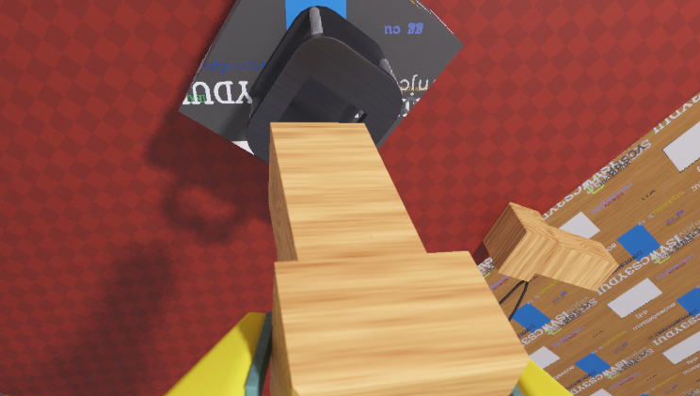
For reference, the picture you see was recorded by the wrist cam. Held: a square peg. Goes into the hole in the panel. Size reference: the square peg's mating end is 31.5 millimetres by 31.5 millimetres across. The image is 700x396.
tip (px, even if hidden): x=314, y=162
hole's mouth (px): x=318, y=123
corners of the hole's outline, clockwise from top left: x=309, y=74, x=367, y=114, x=327, y=166, x=270, y=132
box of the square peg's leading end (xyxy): [270, 123, 361, 198]
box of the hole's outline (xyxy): [270, 74, 367, 166]
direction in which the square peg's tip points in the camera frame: [-0.21, -0.65, 0.73]
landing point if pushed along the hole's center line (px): x=309, y=99
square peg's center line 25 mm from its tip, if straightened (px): x=316, y=200

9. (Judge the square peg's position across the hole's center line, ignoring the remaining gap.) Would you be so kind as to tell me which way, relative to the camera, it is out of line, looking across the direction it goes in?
Toward the camera

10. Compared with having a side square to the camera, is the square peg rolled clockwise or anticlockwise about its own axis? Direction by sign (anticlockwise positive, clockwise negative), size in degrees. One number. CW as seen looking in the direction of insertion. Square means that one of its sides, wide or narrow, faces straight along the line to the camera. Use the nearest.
-19

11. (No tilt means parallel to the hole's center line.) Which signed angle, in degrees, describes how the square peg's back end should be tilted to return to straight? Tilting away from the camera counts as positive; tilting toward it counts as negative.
-5°

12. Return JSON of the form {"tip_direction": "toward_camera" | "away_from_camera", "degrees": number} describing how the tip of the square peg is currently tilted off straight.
{"tip_direction": "toward_camera", "degrees": 5}

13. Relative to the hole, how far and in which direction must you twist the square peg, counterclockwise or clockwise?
Twist it 30° clockwise.

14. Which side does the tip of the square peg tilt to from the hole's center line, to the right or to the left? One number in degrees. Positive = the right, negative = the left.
-7

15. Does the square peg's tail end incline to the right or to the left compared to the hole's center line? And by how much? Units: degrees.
right, 7 deg
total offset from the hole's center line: 12.2 mm
